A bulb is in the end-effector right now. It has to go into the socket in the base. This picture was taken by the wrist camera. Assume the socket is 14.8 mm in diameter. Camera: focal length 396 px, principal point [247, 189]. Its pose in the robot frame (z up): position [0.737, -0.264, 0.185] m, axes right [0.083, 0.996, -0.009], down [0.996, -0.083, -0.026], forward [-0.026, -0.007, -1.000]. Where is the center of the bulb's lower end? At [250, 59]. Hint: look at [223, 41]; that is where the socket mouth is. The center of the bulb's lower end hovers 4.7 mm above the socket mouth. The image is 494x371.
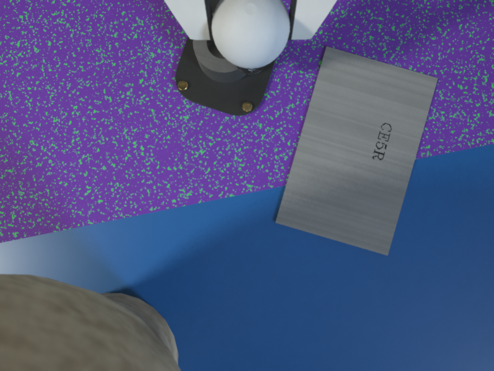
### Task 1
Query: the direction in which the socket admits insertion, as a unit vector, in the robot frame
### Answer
[0.00, 0.00, -1.00]
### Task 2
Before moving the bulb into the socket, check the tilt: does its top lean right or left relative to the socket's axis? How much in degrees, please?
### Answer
0°
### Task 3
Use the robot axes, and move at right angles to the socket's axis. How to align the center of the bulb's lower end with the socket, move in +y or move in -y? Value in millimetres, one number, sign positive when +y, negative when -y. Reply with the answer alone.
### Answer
-10.8
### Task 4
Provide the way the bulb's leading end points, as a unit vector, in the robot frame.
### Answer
[0.00, 0.00, -1.00]
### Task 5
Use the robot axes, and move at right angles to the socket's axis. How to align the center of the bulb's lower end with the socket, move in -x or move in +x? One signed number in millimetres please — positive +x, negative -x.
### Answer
-10.2
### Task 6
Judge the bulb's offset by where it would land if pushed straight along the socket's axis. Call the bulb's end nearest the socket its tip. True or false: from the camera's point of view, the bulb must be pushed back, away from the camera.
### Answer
True
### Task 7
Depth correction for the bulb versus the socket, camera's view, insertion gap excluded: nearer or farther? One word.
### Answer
farther
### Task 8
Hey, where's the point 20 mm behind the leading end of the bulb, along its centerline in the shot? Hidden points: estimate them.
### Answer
[250, 39]
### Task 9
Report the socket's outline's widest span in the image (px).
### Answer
34
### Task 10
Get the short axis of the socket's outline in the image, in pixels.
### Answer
34
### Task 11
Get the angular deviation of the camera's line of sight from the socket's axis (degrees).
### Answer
22
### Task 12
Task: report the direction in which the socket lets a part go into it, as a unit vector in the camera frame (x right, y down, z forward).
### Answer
[0.01, 0.03, 1.00]
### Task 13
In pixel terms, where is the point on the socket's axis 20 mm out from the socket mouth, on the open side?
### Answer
[220, 20]
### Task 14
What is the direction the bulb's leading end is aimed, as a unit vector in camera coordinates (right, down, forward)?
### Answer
[0.01, 0.03, 1.00]
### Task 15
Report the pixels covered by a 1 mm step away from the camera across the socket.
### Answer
2.3
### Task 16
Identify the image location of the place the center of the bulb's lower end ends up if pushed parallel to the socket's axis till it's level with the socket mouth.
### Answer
[250, 63]
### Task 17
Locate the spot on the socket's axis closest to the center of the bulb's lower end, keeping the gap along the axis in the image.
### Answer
[223, 37]
